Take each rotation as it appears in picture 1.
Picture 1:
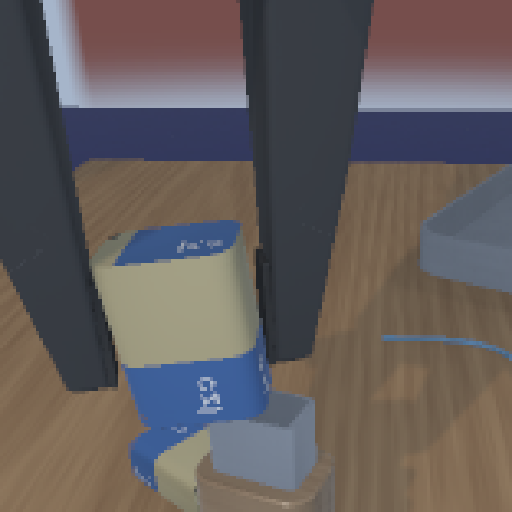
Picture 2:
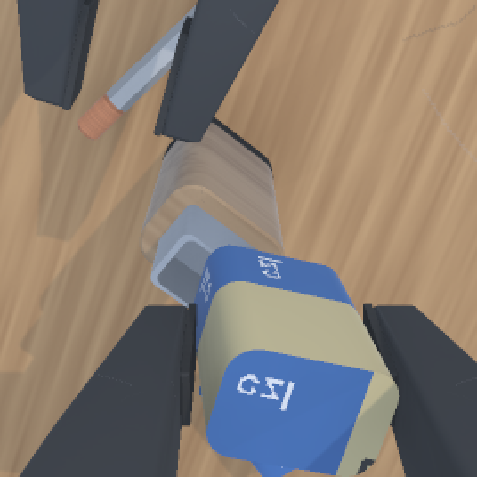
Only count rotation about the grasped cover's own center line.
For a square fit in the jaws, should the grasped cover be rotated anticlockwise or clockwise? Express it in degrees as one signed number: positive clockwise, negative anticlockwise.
-16
